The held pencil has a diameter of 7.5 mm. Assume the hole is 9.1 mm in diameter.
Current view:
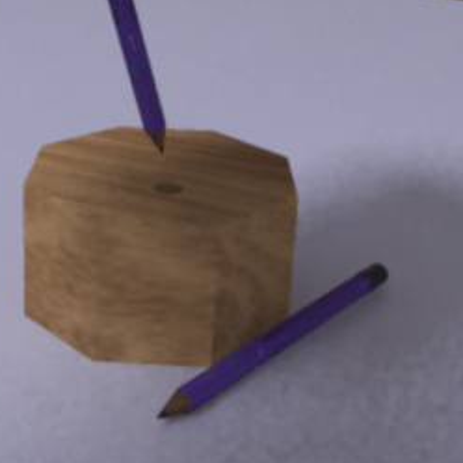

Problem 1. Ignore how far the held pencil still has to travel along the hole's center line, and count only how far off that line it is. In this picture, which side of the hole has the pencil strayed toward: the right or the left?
It has strayed toward the left.

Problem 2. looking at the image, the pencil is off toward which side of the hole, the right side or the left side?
the left side

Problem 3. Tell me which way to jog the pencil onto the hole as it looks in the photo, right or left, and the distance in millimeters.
Right, 2 millimeters

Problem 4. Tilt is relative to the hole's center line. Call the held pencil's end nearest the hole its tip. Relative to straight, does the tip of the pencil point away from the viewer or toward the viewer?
away

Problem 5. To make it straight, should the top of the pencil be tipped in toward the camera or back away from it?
It should be tipped 16 degrees back away from the camera.

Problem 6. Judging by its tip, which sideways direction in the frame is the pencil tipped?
Right

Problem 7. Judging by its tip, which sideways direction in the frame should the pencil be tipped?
Left
